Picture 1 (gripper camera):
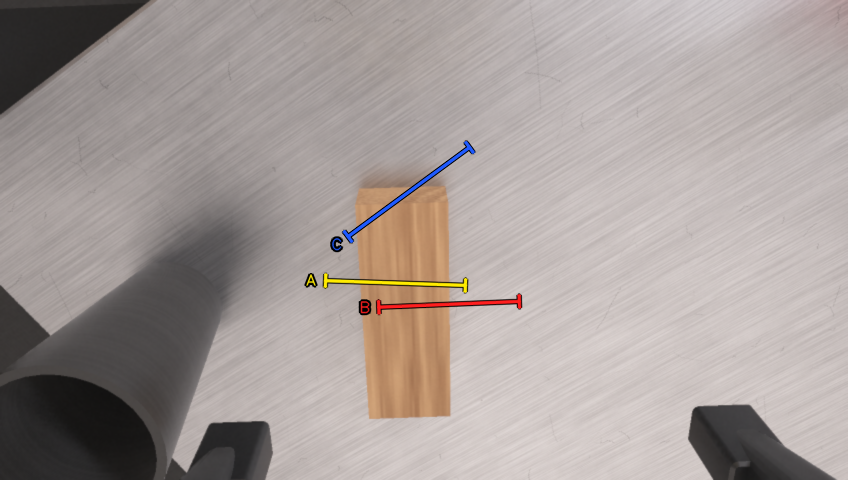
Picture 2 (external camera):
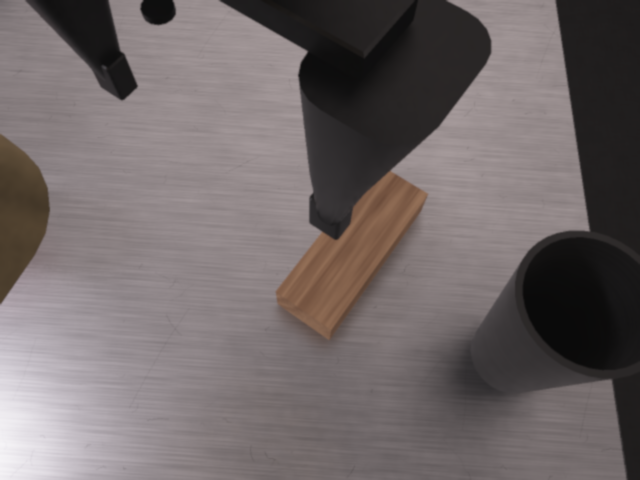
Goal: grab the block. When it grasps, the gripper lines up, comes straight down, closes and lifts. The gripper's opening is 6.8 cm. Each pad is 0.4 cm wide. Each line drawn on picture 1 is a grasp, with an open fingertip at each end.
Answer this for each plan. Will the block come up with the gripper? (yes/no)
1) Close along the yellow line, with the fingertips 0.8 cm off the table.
yes
